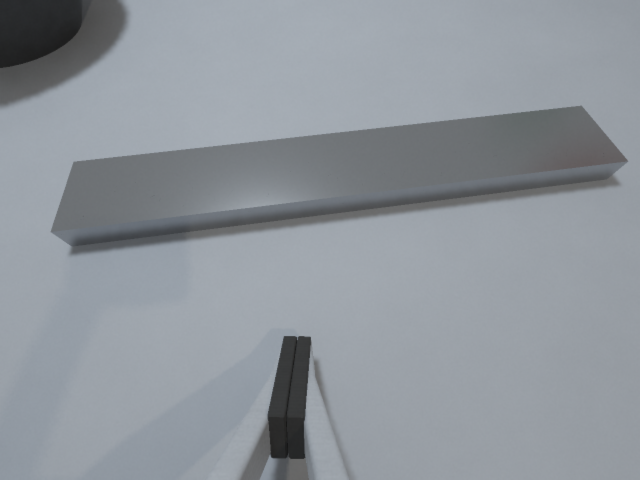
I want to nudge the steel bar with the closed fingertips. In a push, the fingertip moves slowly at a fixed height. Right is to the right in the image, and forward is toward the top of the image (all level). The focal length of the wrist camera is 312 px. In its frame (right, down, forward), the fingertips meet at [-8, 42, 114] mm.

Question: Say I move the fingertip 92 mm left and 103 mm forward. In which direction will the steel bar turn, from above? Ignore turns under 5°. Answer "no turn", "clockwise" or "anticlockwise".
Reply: clockwise

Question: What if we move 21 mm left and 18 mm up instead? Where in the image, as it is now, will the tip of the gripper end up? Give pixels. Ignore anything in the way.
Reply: [227, 344]

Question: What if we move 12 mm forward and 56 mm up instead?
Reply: [281, 258]
